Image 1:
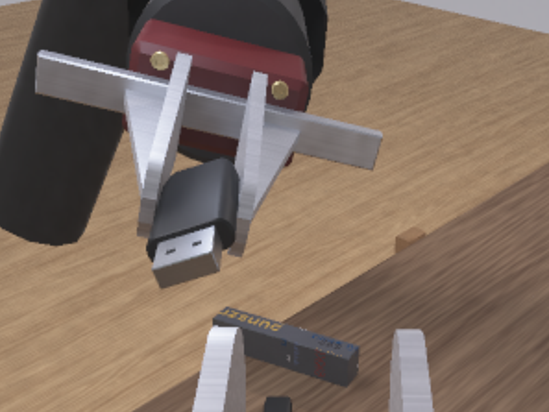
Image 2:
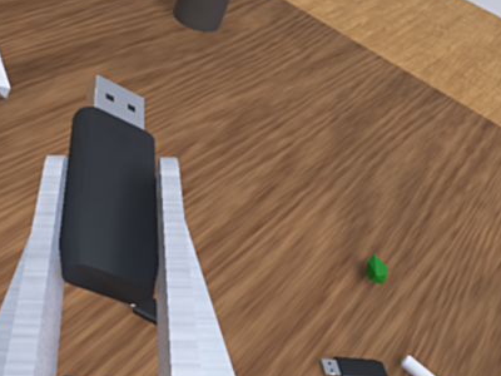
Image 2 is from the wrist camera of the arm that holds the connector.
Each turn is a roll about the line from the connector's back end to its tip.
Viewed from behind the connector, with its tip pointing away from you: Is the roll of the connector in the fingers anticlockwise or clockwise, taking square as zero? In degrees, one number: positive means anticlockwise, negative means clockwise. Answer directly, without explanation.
-31

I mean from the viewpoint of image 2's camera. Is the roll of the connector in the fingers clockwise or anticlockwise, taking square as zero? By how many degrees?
Clockwise, 31 degrees

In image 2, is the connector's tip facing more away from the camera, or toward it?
Away

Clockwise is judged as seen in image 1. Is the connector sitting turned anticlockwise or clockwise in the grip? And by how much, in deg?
Anticlockwise, 31 degrees
